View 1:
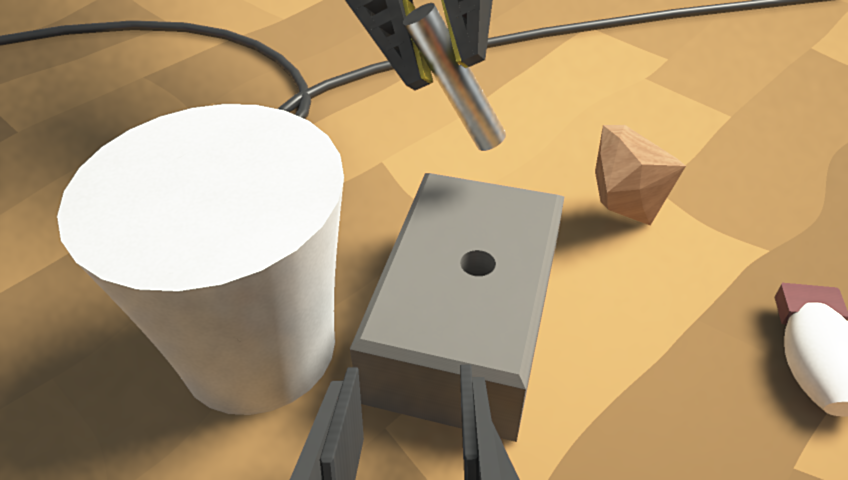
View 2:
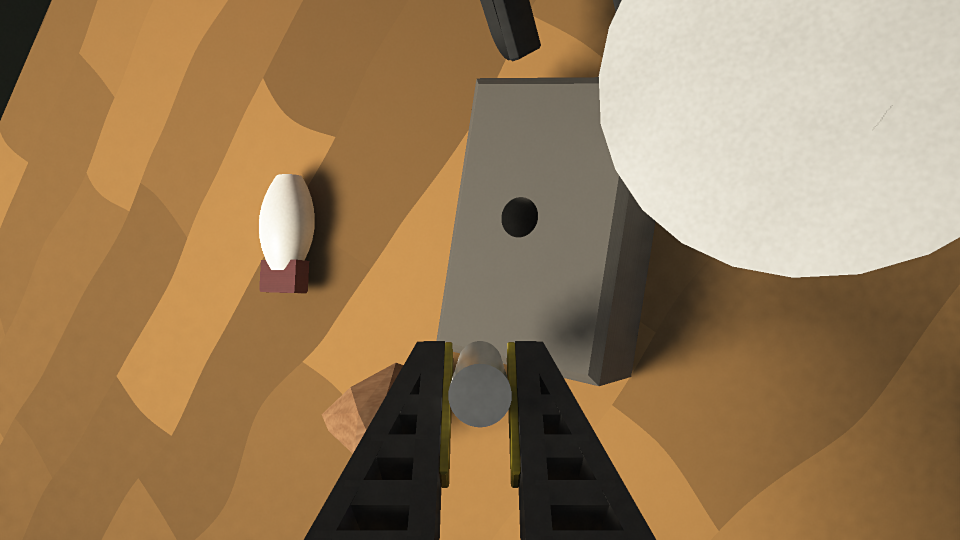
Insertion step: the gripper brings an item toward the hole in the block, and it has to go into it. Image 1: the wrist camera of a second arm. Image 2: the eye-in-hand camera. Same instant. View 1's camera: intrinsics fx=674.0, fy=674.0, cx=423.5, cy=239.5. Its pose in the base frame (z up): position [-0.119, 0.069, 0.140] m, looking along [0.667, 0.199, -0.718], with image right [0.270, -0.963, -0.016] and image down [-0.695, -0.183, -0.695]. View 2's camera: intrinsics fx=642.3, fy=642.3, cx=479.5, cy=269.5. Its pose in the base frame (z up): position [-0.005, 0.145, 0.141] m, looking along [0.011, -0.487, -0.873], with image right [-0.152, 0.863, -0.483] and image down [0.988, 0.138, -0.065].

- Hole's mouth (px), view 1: (478, 263)
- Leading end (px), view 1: (491, 140)
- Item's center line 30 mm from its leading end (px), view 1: (432, 38)
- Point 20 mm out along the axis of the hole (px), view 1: (481, 199)
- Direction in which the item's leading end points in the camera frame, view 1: [0.49, 0.67, 0.56]
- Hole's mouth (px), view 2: (519, 217)
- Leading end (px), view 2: (479, 362)
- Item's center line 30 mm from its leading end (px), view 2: (479, 387)
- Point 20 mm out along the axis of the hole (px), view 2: (470, 201)
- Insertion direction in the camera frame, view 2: [0.48, 0.06, 0.87]
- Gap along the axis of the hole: 13.9 mm
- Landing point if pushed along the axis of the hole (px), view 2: (513, 358)
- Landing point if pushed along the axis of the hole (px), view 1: (488, 182)

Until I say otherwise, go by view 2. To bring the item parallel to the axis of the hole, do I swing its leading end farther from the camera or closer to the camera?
Closer

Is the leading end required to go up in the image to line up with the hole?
Yes

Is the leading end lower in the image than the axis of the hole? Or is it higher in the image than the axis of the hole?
Lower

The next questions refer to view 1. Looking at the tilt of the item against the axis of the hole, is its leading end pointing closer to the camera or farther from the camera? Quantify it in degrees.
Closer, 2°

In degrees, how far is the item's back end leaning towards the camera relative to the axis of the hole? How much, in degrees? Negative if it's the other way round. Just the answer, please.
-2

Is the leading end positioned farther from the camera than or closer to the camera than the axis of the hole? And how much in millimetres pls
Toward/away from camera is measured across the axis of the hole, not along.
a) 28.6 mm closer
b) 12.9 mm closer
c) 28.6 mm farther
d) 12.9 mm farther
c

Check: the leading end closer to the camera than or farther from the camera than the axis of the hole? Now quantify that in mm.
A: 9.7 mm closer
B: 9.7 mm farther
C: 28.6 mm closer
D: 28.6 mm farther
D
